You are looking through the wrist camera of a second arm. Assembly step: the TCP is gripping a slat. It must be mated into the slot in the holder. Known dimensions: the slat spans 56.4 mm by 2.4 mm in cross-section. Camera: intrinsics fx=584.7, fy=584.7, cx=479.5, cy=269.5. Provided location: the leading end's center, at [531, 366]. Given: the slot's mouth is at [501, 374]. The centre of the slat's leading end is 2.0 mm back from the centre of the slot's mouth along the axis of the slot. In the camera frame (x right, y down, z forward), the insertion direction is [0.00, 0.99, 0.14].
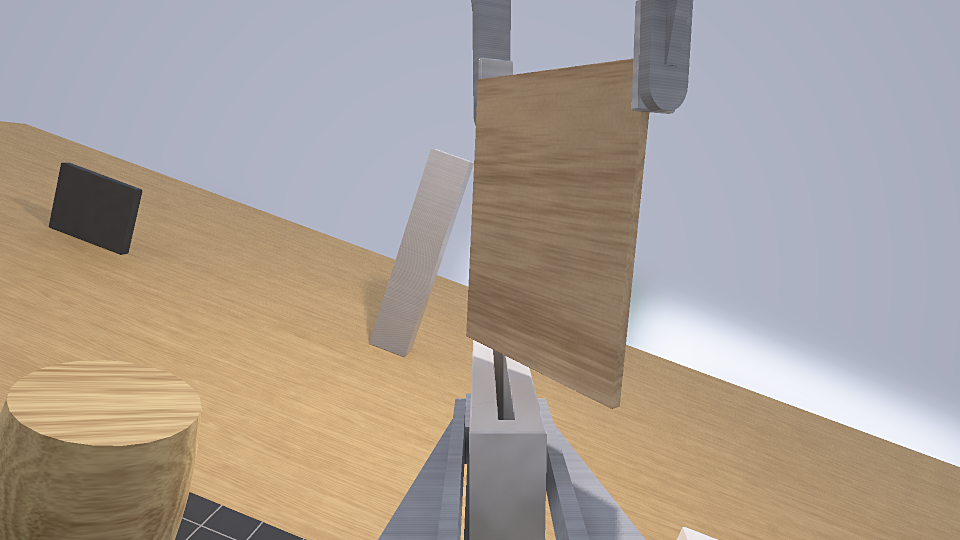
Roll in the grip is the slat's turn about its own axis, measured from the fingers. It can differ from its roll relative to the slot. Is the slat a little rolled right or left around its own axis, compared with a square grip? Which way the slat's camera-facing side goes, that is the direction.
right

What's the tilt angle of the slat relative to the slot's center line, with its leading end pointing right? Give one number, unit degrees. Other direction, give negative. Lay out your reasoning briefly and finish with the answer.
Leading end at [531, 366]
50 mm back along its center line: [545, 165]
If it were straight, that would be at [534, 165]
The difference has a component of 10.9 px right
At about 4.22 px/mm, that's 10.9 / 4.22 = 2.6 mm
Its back end leans asin(2.6 / 50) = 3° that way, so its leading end points left
So: -3

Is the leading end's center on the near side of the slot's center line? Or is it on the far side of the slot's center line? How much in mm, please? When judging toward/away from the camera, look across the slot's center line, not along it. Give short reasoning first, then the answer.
Leading end at [531, 366], slot at [501, 374]
Gap along the axis ≈ 2.0 mm
Pushed straight in, it lands at [531, 374]
Its miss has a component of 0.7 px to the far side
Scale that way ≈ 1.27 px/mm
Offset = 0.7 / 1.27 = 0.6 mm
So: far side, 0.6 mm

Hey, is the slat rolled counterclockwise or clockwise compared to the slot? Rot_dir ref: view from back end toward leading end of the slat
counterclockwise

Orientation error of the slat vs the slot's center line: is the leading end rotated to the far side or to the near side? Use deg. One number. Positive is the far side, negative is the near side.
3

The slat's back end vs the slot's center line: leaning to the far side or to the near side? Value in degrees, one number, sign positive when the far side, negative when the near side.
-3

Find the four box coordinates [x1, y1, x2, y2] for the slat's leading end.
[466, 335, 619, 409]

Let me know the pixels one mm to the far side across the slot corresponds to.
1.3

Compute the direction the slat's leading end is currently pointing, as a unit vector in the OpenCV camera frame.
[-0.05, 0.98, 0.19]
